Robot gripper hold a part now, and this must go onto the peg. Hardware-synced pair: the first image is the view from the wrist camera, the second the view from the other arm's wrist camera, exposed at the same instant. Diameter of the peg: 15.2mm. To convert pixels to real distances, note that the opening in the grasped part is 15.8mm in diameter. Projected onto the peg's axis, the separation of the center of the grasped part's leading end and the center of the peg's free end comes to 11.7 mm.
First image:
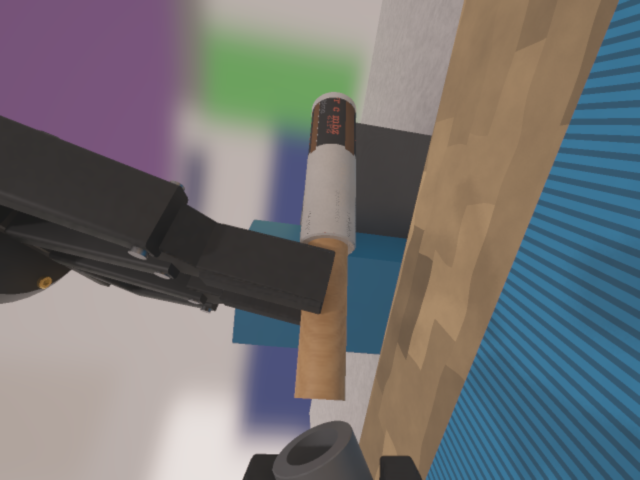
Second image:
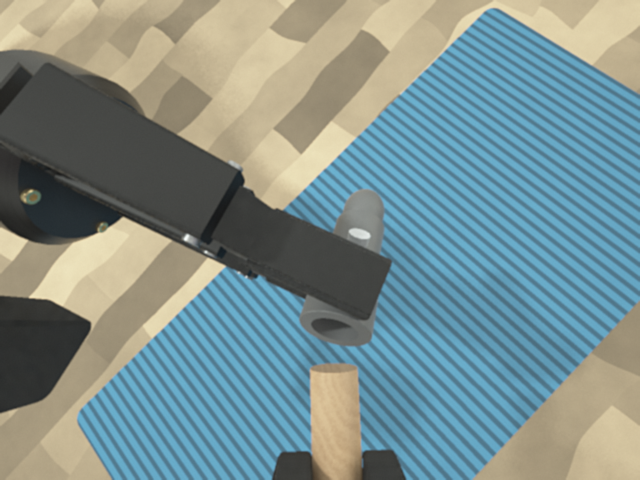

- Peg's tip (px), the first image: (319, 399)
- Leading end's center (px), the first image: (312, 445)
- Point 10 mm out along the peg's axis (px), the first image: (317, 438)
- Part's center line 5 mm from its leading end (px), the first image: (319, 463)
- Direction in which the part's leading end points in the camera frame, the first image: [-0.40, -0.91, 0.14]
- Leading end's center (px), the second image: (334, 330)
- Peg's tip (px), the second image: (333, 367)
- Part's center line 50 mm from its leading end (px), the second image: (361, 220)
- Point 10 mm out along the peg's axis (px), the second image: (332, 335)
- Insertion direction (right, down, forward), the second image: [0.03, 0.98, -0.20]
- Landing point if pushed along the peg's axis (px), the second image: (335, 368)
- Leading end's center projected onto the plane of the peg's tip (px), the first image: (315, 399)
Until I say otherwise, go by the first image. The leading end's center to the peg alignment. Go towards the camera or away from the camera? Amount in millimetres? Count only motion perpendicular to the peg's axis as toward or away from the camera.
Towards, 0.5 mm
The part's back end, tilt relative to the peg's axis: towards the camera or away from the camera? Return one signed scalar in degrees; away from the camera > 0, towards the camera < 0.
19
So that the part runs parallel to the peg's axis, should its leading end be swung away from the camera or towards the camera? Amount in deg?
Away, 19°
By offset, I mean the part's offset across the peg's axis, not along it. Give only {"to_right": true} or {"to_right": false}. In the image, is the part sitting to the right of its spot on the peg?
{"to_right": false}
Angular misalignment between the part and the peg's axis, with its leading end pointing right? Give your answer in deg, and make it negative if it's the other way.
-26
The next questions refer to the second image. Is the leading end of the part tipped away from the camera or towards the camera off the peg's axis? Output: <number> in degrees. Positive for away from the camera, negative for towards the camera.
-29
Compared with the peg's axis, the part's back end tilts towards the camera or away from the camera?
Away
